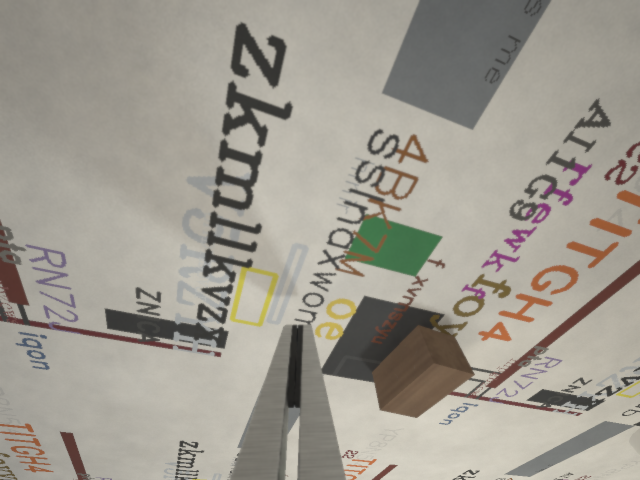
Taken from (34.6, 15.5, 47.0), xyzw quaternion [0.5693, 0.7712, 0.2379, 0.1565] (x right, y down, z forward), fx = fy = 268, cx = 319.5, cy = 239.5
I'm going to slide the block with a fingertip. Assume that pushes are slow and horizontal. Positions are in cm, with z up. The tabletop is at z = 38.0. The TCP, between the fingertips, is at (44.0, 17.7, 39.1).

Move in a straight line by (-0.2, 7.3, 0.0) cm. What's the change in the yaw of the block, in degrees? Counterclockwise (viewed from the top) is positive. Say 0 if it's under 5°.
-33

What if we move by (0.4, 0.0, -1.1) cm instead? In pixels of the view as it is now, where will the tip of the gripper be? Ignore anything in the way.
(296, 313)

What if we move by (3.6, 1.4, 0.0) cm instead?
(305, 375)
